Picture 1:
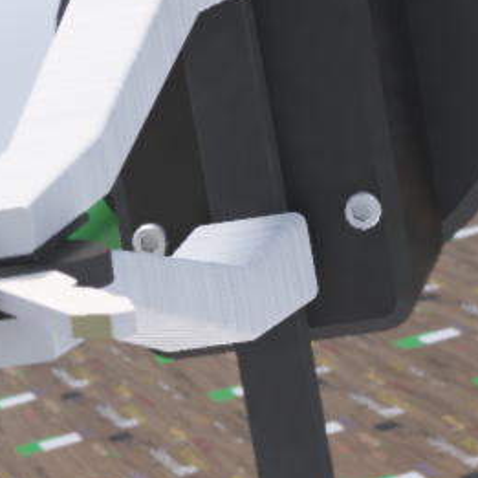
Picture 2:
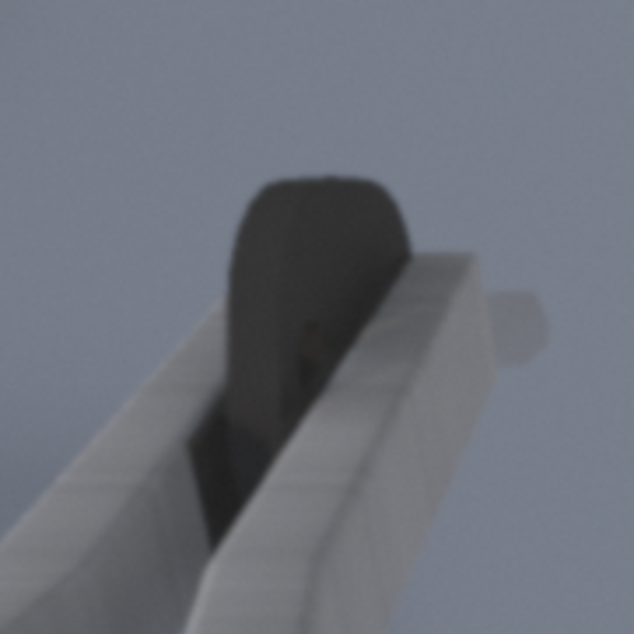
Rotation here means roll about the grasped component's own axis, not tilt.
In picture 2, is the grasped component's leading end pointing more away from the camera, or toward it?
Away
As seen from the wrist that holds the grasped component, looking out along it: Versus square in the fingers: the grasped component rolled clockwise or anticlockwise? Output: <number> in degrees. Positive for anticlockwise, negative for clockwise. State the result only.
4
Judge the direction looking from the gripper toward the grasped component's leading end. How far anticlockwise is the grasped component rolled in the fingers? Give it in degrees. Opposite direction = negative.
4
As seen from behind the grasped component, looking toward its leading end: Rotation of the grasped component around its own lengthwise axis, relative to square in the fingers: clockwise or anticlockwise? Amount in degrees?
Anticlockwise, 4°
